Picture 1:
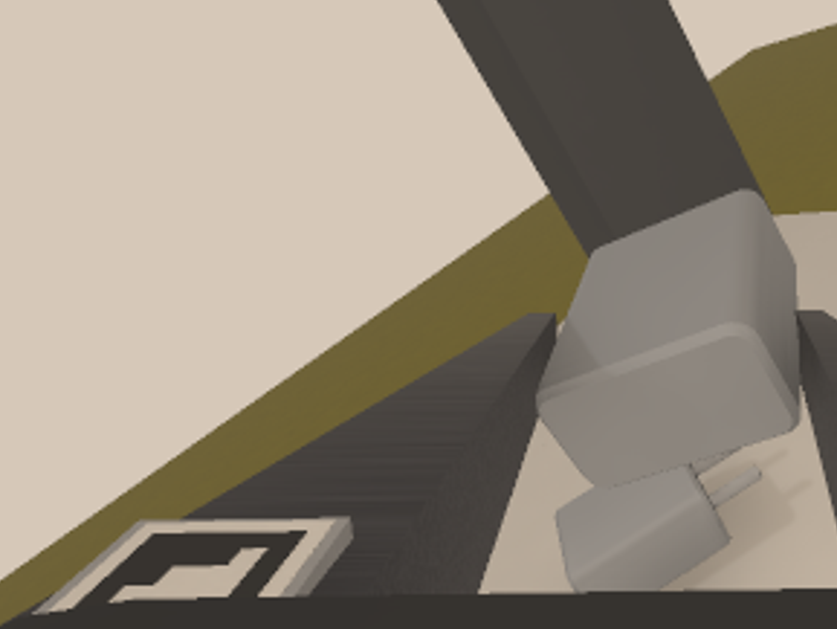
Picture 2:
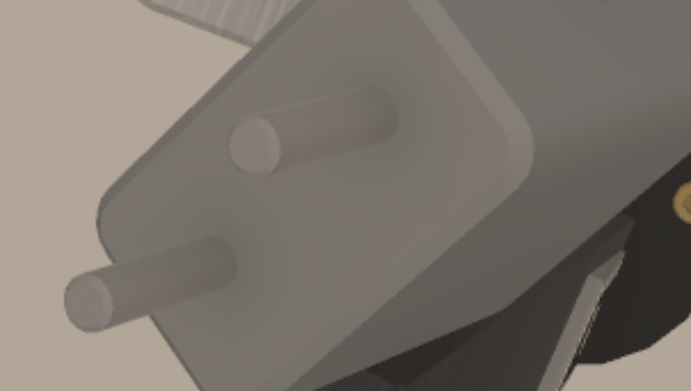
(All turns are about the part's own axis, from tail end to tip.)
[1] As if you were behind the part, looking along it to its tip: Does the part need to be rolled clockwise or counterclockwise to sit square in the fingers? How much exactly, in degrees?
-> clockwise, 26°
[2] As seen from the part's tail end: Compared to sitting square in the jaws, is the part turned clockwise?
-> no
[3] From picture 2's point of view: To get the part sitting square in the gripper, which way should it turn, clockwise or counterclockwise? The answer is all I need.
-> counterclockwise
